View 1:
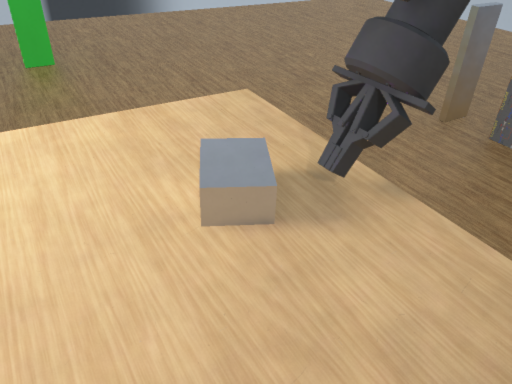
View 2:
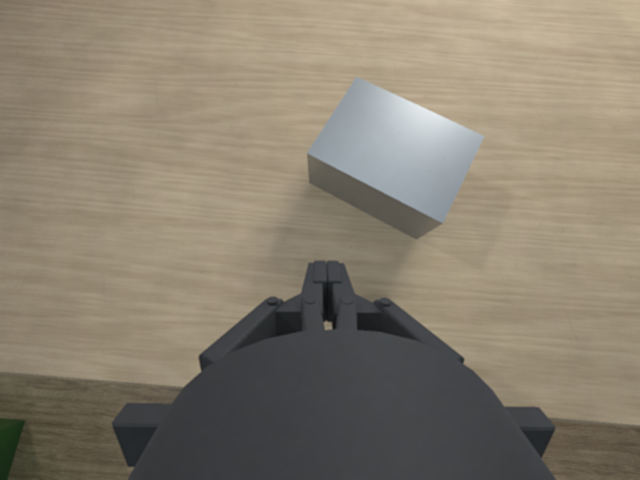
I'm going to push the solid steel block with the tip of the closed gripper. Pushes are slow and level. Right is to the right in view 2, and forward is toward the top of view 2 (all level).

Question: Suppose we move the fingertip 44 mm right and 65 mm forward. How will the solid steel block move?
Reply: It slides, and turns counterclockwise by about 25° (seen from above).

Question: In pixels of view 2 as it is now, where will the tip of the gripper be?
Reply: (395, 175)

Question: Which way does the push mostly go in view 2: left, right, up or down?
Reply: up

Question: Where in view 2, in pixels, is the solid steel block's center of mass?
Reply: (387, 162)

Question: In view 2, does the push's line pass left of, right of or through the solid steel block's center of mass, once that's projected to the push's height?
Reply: Right of it
